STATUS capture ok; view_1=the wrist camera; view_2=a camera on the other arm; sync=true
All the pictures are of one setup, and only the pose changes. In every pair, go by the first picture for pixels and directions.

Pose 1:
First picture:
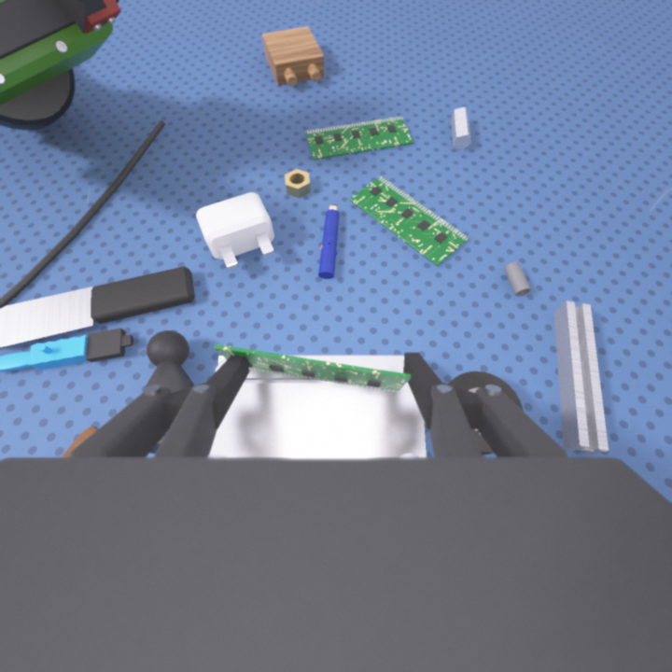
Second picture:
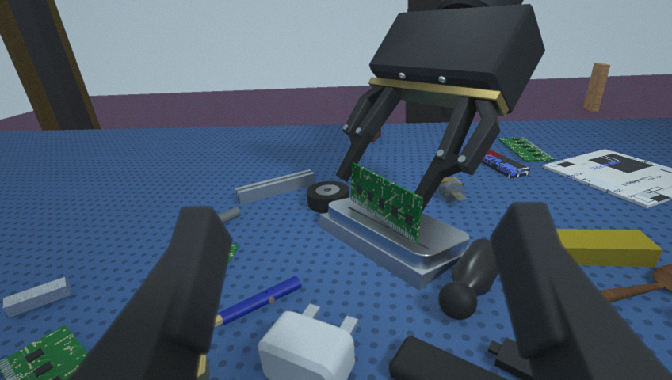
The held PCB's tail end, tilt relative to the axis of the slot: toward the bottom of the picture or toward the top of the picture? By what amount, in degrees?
up, 4°

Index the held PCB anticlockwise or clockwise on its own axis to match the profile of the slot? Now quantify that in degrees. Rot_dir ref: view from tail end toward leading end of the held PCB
anticlockwise, 9°

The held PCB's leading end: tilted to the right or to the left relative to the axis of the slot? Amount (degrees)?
0°

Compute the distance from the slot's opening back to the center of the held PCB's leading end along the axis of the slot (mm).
3.6 mm

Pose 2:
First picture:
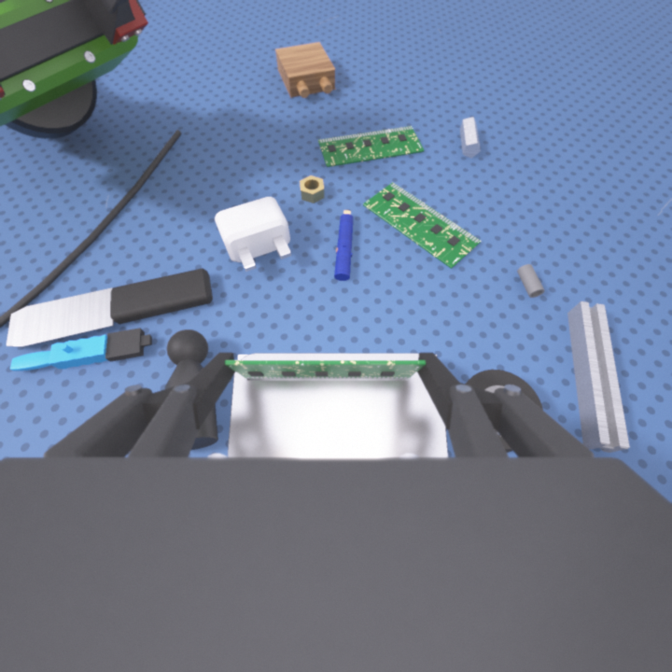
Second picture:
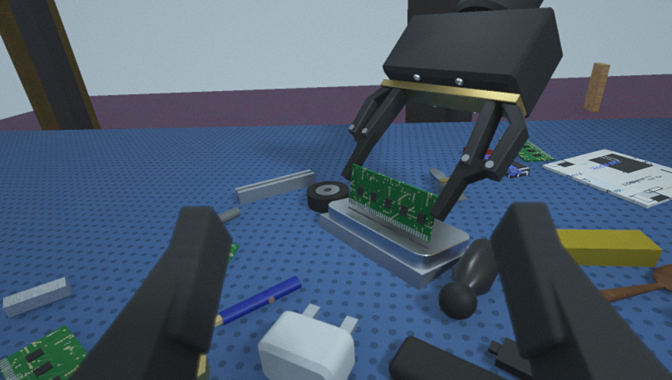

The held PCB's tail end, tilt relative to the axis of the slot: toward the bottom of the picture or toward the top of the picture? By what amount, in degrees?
0°

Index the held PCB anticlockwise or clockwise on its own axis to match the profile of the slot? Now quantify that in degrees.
0°

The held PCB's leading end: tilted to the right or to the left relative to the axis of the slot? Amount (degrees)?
0°

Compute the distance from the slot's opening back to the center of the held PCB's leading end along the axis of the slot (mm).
4.3 mm

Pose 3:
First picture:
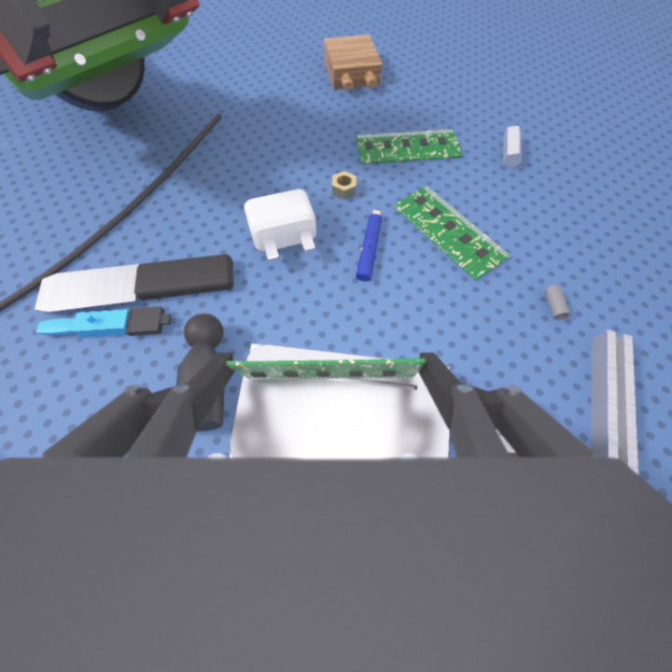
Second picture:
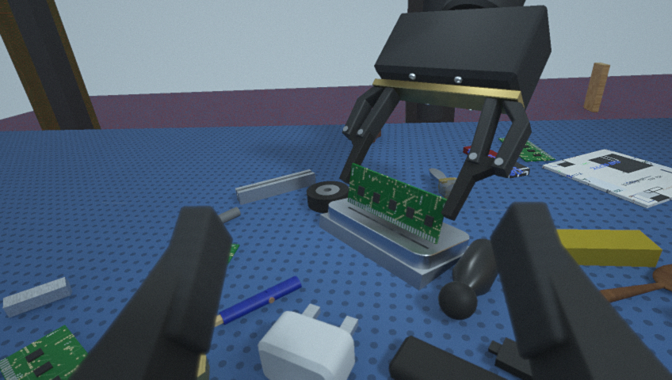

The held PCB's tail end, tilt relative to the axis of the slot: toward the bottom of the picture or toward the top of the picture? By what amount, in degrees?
up, 2°

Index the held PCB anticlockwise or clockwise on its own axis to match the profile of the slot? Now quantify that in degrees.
clockwise, 7°

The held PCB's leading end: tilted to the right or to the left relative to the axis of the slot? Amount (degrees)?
right, 3°

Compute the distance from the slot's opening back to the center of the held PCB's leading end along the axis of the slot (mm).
4.5 mm

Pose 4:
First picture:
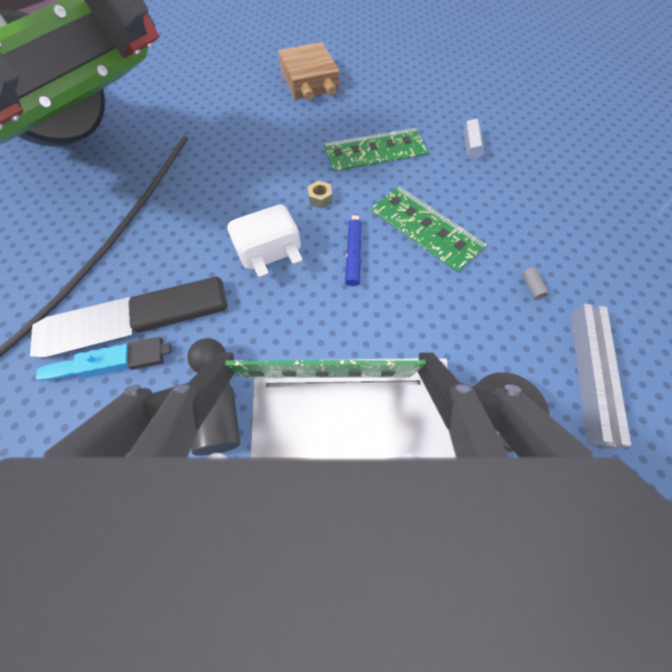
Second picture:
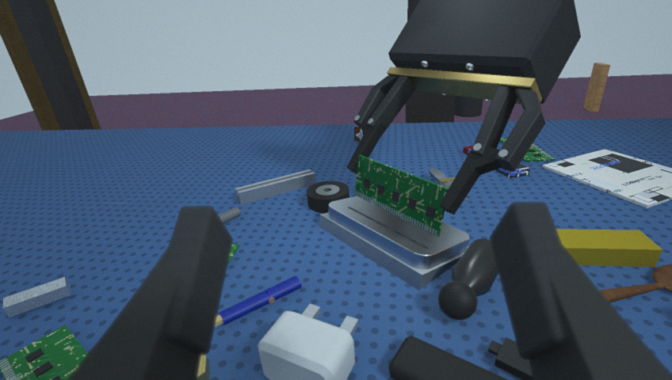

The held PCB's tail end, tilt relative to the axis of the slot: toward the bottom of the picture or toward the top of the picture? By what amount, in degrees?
up, 1°

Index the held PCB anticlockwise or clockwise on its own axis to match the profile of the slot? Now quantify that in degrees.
anticlockwise, 1°

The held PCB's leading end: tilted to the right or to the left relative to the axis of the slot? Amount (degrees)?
right, 1°

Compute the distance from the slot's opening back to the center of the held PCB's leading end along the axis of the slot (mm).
12.6 mm

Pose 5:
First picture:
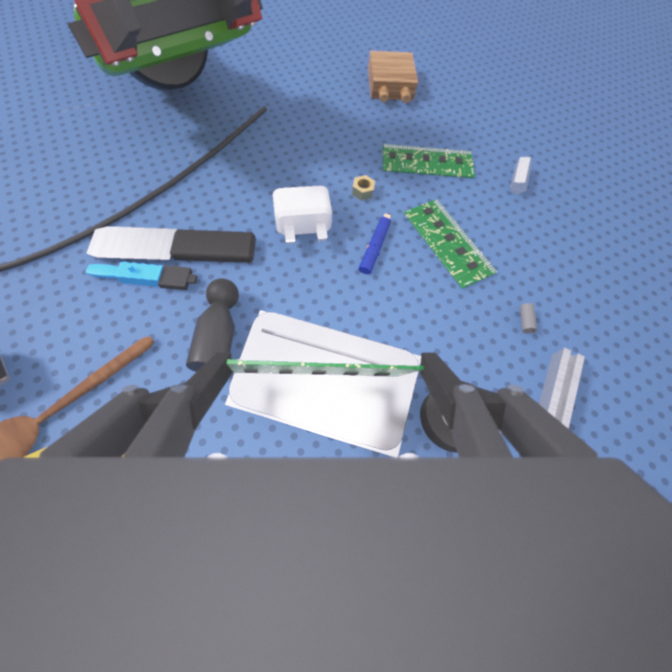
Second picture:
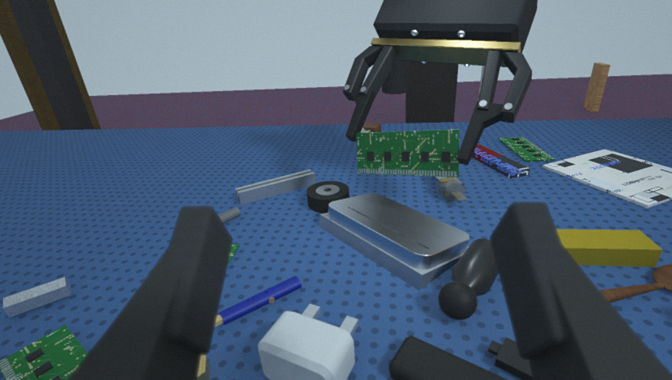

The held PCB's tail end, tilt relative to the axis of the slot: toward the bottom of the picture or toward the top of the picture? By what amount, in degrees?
down, 3°

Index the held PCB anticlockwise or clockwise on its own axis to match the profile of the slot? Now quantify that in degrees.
clockwise, 17°

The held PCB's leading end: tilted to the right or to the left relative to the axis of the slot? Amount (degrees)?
left, 11°

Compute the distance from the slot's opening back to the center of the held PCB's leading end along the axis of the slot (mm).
33.5 mm

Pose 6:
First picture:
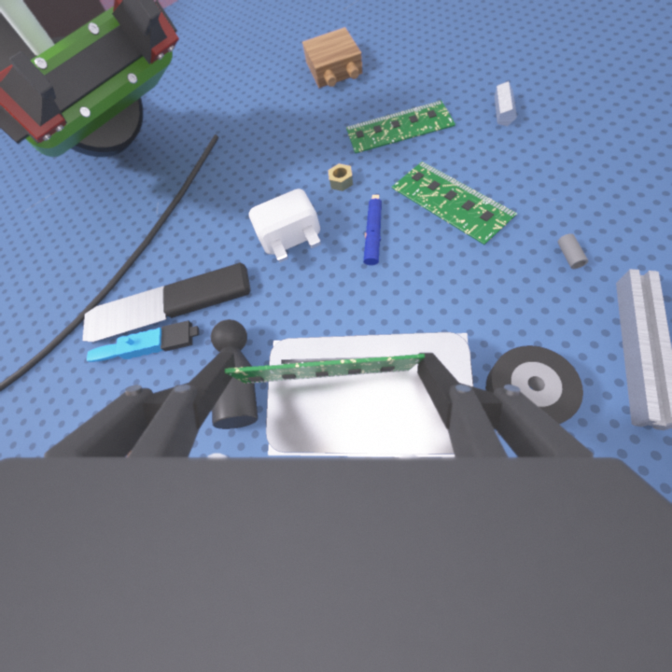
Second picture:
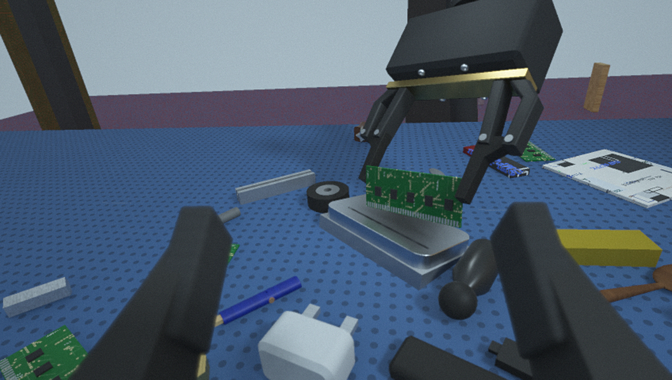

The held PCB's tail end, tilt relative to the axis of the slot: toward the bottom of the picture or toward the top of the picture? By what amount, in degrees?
0°

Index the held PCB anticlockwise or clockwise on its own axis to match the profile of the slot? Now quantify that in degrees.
clockwise, 4°

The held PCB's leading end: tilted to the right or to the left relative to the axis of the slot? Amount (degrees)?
left, 9°

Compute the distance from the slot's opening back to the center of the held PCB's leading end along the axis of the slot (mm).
10.4 mm
